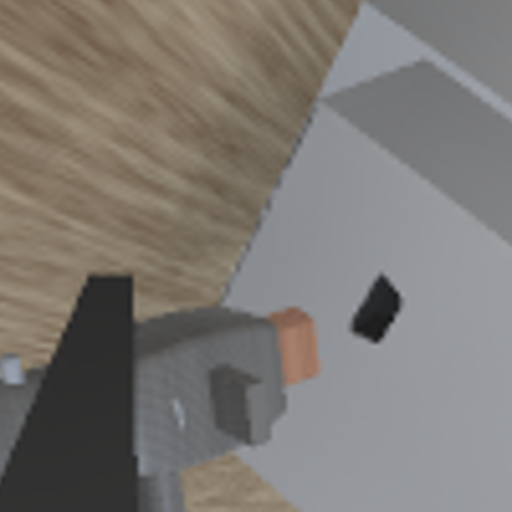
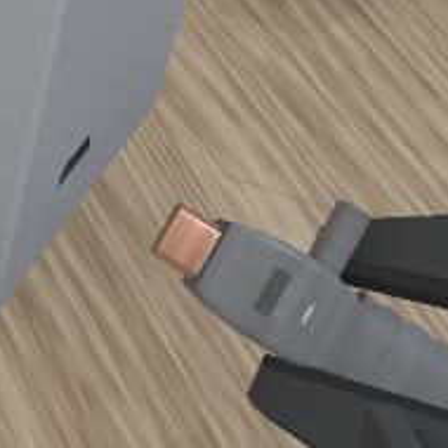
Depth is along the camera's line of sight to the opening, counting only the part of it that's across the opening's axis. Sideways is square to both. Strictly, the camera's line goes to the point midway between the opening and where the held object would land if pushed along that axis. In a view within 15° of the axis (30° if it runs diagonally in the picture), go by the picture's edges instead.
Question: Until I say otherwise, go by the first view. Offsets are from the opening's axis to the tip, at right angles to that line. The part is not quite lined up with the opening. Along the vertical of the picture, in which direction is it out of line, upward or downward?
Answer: Upward
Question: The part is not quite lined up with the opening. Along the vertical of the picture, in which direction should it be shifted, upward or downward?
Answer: Downward
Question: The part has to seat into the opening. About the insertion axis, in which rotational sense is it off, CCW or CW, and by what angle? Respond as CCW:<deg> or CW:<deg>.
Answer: CCW:36
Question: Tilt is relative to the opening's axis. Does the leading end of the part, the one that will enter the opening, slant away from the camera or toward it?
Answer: toward
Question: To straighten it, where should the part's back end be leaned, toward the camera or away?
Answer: It should be leaned toward the camera.
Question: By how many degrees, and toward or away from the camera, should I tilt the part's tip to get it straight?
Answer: 17 degrees, away from the camera.
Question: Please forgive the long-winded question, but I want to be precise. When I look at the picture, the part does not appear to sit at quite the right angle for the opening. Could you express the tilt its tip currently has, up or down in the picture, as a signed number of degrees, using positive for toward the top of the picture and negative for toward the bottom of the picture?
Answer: -12°
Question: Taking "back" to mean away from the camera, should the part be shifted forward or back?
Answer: back
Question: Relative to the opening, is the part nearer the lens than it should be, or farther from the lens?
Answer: Nearer
